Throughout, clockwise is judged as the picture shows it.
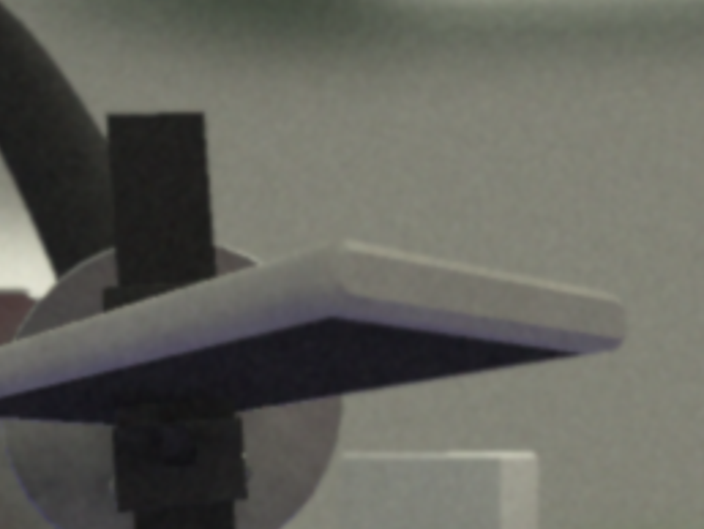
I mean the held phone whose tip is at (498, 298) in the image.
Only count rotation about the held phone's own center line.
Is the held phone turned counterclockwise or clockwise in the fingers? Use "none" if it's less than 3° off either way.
clockwise
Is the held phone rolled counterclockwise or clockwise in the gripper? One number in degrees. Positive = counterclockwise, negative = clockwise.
-7
